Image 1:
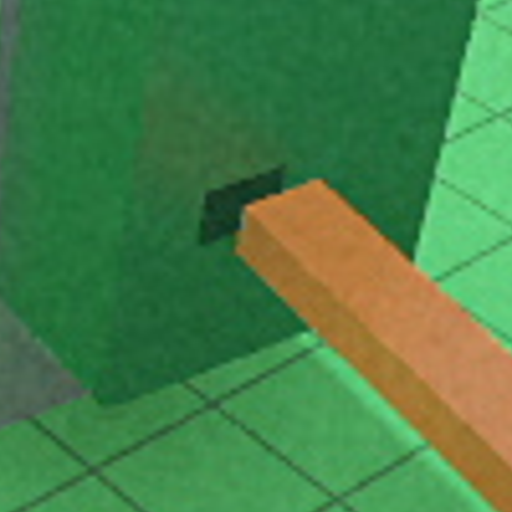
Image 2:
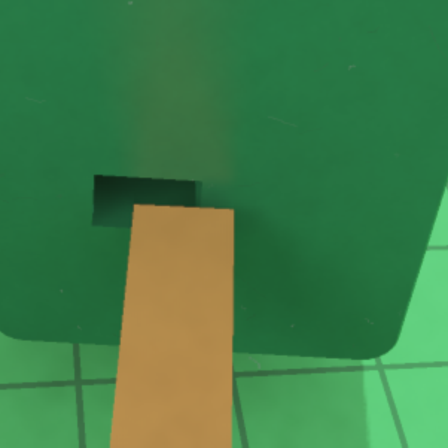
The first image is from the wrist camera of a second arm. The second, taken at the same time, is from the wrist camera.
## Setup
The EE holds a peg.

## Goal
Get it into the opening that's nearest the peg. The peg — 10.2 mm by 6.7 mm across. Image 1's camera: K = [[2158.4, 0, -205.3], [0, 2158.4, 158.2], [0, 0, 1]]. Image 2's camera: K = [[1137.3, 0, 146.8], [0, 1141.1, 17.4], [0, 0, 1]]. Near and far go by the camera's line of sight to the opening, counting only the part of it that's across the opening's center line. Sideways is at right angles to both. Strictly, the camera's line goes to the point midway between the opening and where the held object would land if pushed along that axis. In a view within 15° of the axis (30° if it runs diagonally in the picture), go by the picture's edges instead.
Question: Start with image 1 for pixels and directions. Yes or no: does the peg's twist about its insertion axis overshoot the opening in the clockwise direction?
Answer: No
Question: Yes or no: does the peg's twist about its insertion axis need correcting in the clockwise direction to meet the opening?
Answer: Yes
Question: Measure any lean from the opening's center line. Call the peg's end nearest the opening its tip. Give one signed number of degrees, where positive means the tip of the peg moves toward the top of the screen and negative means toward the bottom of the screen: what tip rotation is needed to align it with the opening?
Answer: -3.2
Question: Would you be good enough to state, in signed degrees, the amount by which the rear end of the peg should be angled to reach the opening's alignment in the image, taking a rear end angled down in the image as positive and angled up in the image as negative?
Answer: -3.2°
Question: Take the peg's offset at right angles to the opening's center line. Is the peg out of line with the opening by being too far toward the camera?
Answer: No
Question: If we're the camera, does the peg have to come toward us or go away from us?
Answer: toward us
